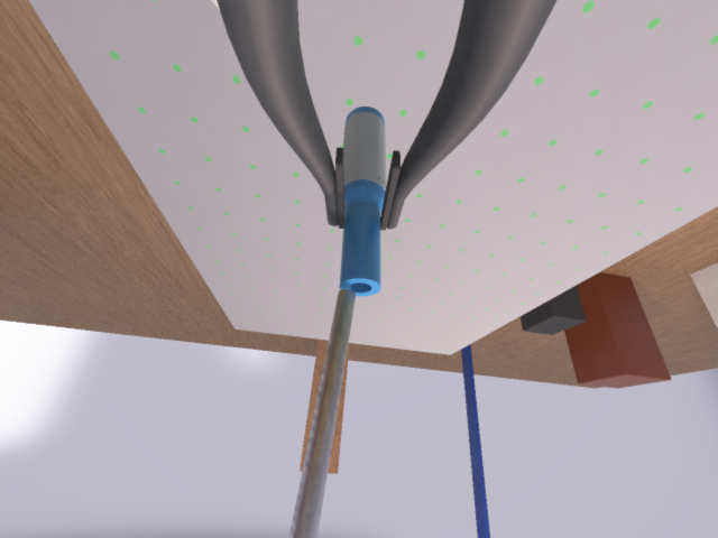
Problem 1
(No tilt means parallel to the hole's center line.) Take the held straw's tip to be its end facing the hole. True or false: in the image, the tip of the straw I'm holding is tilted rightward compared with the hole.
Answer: True

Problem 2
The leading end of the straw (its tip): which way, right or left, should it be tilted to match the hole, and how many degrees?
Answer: Left, 6°

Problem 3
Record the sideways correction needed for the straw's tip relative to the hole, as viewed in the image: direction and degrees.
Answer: Left, 6°

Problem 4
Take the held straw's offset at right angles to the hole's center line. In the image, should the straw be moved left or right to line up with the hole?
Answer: Right

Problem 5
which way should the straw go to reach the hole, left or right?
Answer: right

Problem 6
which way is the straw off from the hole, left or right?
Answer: left

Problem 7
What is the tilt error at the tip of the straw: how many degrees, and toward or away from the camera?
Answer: 7° away from the camera
